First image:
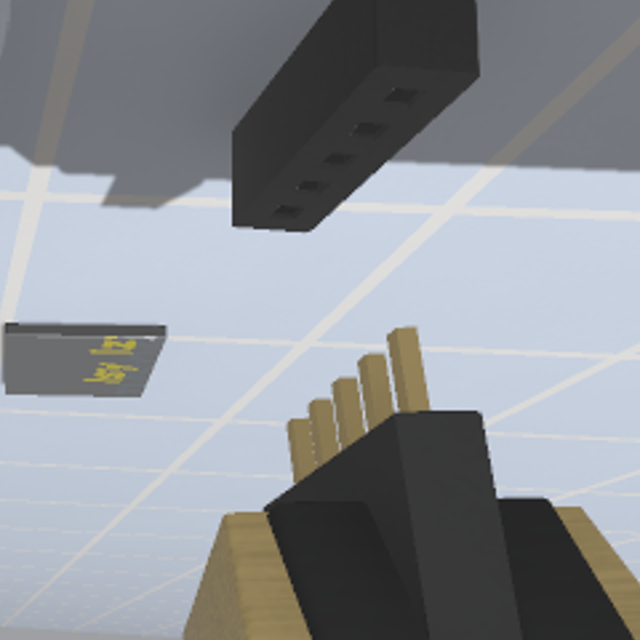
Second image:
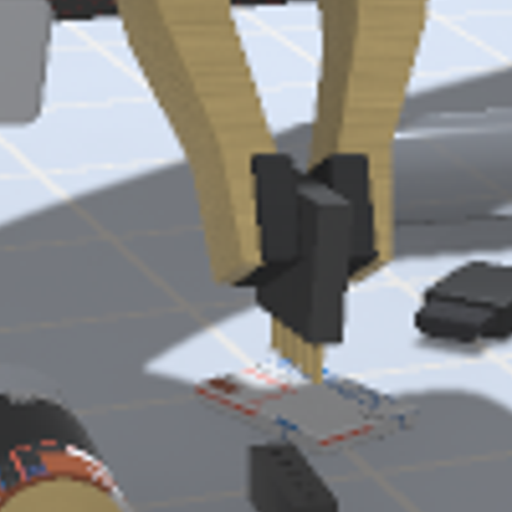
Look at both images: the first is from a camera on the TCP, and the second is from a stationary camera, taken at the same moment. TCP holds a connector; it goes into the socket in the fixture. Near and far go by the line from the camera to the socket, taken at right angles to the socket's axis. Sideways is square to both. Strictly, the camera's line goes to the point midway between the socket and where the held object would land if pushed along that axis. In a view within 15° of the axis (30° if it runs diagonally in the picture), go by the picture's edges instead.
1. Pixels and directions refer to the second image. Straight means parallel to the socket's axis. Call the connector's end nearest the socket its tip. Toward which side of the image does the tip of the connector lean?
Left
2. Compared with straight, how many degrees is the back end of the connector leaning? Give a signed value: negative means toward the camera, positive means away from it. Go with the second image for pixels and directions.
+5.8°
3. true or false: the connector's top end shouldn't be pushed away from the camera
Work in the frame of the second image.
true
